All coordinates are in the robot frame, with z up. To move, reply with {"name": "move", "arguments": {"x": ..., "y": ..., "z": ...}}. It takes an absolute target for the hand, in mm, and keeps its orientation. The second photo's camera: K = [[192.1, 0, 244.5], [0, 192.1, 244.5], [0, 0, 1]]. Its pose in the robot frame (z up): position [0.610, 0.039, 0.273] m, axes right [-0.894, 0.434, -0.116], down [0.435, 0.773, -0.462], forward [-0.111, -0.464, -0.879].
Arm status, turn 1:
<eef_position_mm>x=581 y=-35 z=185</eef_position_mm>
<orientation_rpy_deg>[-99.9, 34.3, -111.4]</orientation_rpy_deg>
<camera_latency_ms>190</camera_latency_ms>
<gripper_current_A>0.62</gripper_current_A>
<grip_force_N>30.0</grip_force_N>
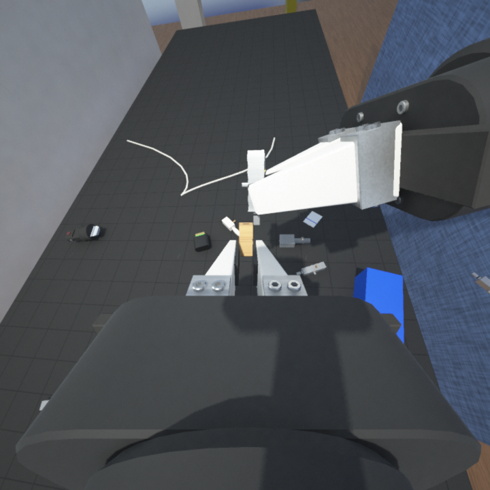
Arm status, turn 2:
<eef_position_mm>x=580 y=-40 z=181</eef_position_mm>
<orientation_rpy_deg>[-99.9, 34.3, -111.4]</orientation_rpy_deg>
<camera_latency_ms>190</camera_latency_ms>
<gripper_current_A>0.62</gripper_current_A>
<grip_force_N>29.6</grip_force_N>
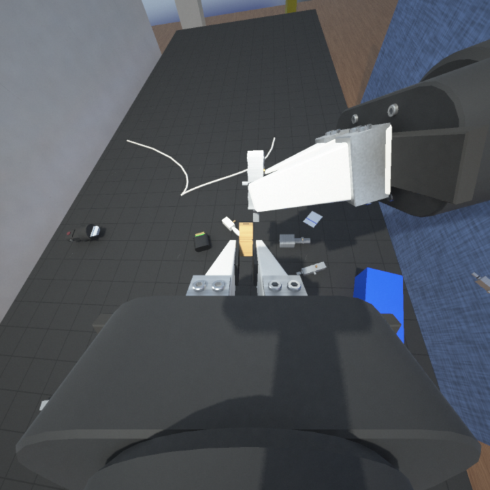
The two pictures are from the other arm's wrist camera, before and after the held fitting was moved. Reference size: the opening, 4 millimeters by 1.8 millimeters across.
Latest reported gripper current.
0.62 A
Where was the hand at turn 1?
x=581 y=-35 z=185
